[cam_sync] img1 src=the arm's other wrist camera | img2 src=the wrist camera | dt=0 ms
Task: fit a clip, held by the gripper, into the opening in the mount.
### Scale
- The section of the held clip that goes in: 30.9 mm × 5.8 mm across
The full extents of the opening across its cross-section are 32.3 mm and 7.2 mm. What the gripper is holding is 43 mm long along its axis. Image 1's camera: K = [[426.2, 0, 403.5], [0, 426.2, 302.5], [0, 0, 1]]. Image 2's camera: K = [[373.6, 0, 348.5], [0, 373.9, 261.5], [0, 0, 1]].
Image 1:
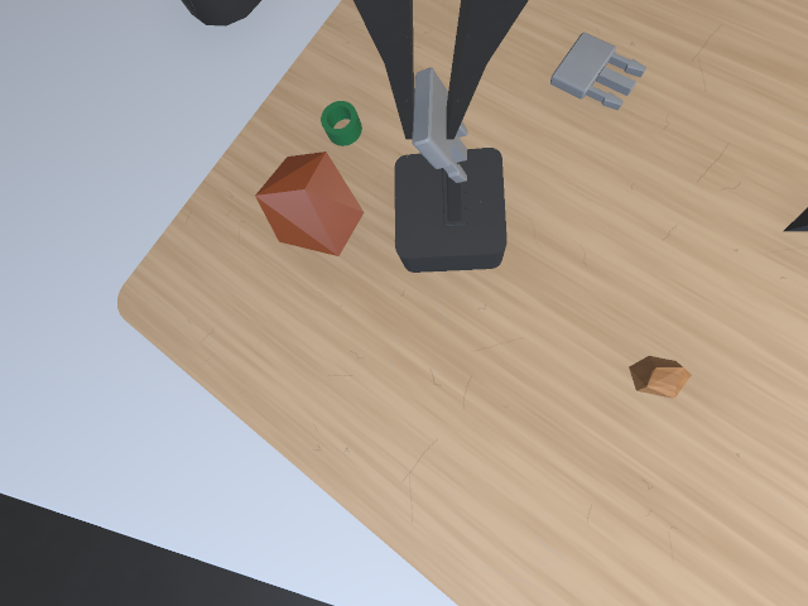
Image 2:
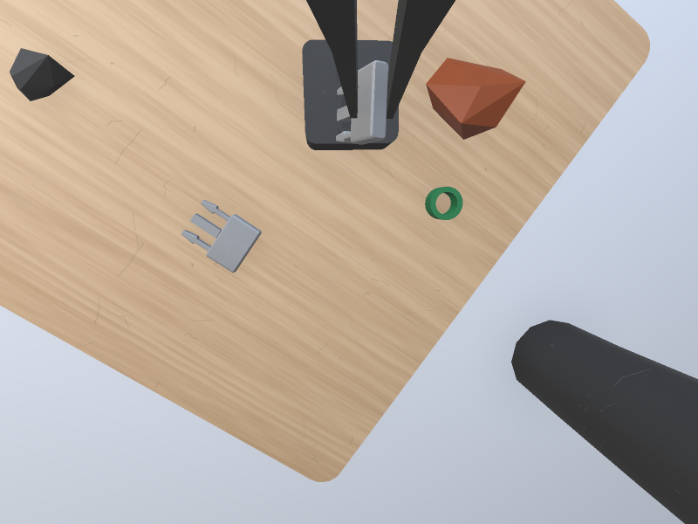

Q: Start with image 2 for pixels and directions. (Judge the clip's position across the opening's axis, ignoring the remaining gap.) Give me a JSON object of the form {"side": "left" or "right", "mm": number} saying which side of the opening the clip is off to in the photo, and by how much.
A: {"side": "left", "mm": 4.6}
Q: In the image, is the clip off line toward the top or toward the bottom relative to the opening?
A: Toward the bottom
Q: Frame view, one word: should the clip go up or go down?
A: up
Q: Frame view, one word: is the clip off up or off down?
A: down
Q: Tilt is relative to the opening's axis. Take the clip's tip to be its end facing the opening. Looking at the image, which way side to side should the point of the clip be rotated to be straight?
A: Right
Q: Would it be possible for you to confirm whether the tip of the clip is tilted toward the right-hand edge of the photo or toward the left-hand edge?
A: It is tilted toward the left-hand edge.
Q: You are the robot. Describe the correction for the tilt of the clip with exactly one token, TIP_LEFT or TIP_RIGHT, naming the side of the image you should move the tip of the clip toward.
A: TIP_RIGHT
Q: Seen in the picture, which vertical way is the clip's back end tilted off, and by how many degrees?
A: Down, 2°
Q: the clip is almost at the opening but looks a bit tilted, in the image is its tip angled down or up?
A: its tip is angled up.
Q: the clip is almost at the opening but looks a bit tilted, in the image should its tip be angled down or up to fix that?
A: its tip should be angled down.
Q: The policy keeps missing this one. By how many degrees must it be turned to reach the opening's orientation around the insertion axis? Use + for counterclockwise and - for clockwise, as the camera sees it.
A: 3°
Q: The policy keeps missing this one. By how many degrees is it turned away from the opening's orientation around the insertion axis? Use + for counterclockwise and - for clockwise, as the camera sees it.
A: -3°
